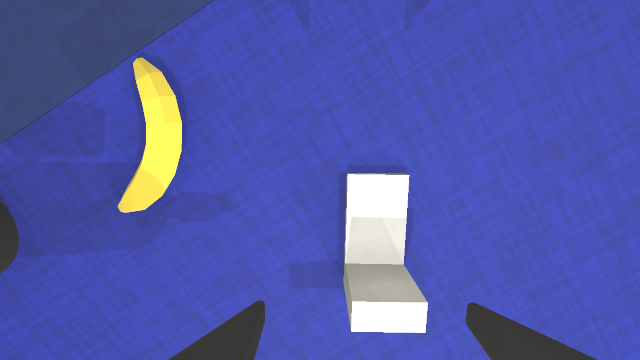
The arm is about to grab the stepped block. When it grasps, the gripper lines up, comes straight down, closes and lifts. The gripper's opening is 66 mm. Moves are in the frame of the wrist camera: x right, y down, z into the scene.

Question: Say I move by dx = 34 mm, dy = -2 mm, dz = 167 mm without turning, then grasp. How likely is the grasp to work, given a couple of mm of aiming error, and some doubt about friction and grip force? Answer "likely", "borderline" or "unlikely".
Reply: borderline

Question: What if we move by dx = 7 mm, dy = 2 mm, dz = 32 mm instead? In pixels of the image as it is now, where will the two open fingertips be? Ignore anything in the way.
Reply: (295, 283) and (447, 285)

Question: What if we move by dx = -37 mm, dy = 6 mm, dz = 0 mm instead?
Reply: (152, 329) and (353, 331)
